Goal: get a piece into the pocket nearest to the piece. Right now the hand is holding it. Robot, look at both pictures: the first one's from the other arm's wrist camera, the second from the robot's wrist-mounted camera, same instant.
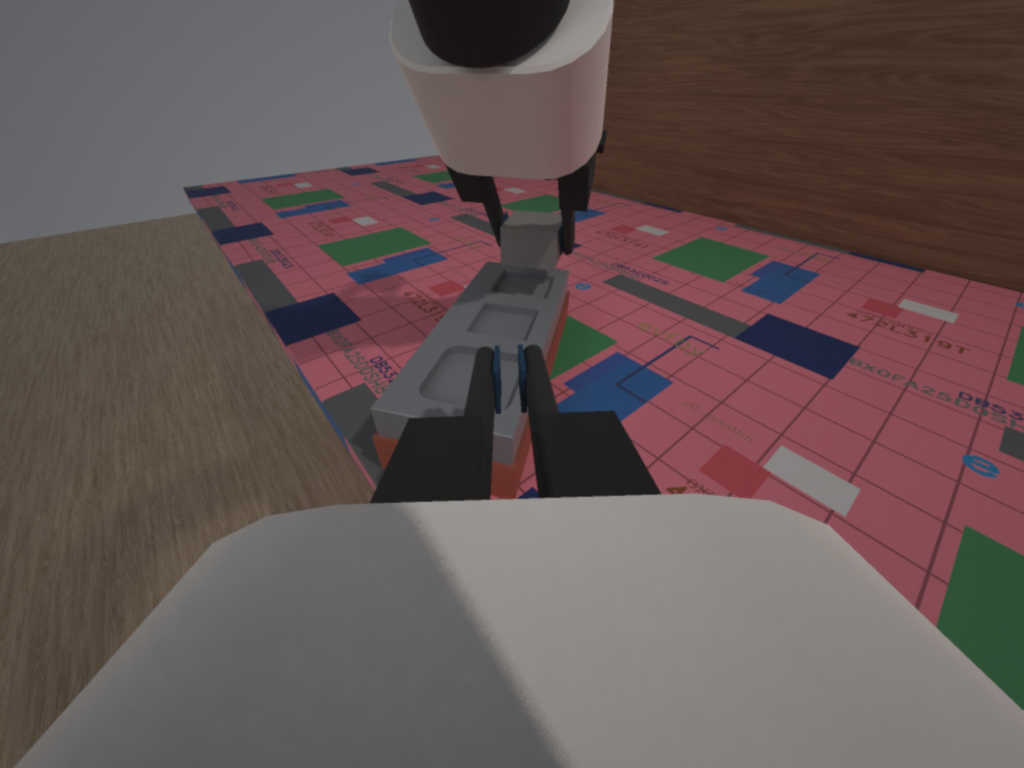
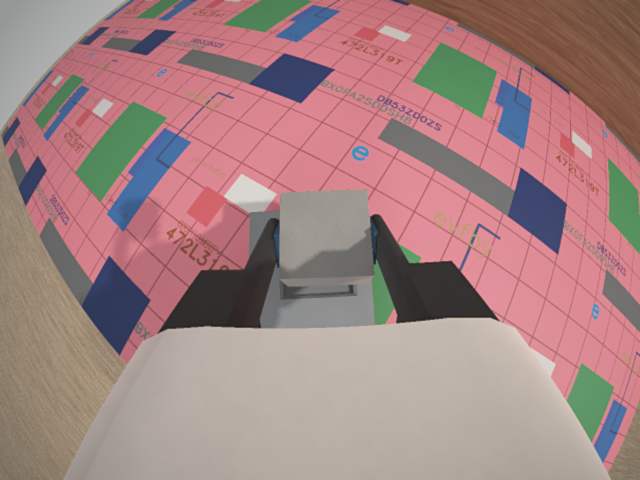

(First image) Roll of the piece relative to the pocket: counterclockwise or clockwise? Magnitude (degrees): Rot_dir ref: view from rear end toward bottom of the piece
1.0° clockwise
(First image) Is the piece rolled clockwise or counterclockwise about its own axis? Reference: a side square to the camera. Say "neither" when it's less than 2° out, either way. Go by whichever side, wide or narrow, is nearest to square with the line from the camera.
Clockwise
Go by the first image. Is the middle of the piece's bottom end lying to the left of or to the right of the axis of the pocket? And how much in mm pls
6.6 mm right
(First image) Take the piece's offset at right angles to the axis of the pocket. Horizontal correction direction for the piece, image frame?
left
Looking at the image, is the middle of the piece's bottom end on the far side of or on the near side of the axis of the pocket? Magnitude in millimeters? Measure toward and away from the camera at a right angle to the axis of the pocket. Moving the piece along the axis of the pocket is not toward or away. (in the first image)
0.6 mm to the far side
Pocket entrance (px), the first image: (524, 282)
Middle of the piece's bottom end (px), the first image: (533, 257)
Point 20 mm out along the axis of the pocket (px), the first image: (525, 260)
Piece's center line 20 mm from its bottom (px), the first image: (534, 233)
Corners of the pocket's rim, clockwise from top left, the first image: (505, 269), (554, 274), (545, 297), (491, 290)
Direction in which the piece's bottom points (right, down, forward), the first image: [0.01, 0.76, 0.64]
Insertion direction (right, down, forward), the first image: [0.00, 0.77, 0.63]
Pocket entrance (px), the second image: (316, 260)
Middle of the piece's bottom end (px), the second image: (325, 247)
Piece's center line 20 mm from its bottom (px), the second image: (325, 238)
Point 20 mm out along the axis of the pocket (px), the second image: (315, 252)
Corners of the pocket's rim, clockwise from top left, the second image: (281, 229), (349, 225), (354, 292), (282, 296)
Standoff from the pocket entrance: 22.7 mm
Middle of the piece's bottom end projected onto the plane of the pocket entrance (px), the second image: (326, 256)
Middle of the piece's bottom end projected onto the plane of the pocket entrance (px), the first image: (531, 282)
